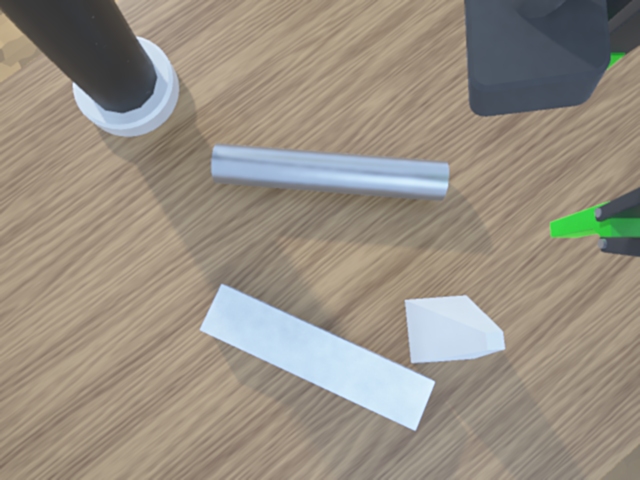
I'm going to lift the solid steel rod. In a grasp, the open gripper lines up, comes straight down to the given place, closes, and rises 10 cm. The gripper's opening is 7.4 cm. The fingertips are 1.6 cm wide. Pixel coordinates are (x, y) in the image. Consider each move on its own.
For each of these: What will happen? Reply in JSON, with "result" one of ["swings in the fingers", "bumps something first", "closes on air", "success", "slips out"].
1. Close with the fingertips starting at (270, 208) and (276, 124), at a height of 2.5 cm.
{"result": "slips out"}
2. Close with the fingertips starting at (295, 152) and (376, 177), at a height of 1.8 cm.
{"result": "bumps something first"}
